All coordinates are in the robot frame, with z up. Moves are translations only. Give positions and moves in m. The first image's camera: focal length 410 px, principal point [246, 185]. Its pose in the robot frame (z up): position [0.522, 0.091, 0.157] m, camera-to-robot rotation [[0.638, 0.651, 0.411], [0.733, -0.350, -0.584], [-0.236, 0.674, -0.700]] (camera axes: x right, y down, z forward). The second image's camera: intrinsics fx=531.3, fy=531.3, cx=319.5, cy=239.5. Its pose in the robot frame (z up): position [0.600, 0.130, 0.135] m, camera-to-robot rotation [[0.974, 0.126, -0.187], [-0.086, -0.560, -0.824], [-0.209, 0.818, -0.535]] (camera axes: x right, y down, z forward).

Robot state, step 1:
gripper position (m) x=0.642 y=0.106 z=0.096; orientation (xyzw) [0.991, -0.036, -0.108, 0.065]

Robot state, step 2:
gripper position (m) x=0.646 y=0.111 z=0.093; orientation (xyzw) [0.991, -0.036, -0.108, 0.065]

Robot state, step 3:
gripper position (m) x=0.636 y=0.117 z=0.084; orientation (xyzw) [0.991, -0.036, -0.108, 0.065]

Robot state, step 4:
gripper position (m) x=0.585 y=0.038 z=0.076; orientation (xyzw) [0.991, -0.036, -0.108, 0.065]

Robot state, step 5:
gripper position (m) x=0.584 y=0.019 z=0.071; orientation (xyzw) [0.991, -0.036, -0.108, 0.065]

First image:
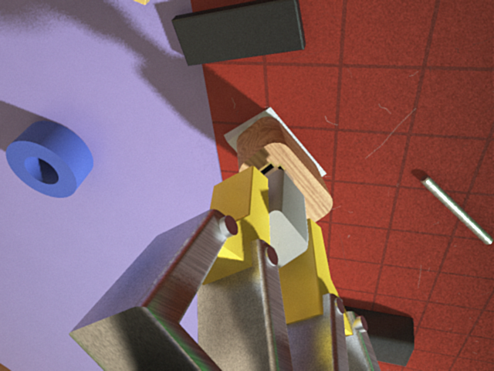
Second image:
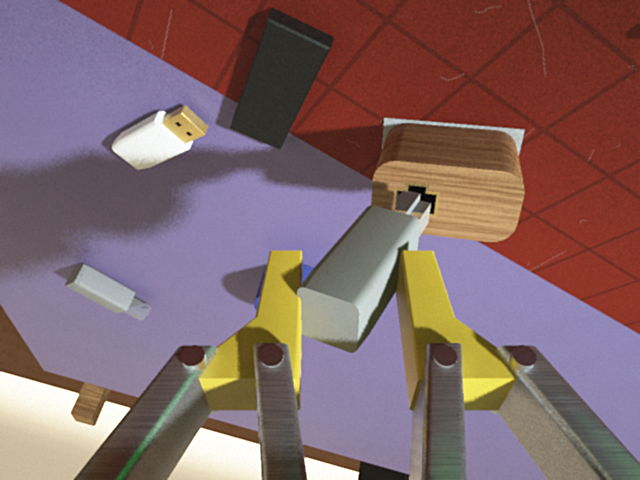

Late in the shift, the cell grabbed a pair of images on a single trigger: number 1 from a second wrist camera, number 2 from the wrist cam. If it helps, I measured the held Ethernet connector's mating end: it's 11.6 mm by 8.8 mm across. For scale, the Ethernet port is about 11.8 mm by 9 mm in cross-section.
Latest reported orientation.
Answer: [0.991, -0.036, -0.108, 0.065]
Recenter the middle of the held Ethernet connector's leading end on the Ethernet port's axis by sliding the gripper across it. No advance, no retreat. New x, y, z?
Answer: x=0.585 y=0.017 z=0.072
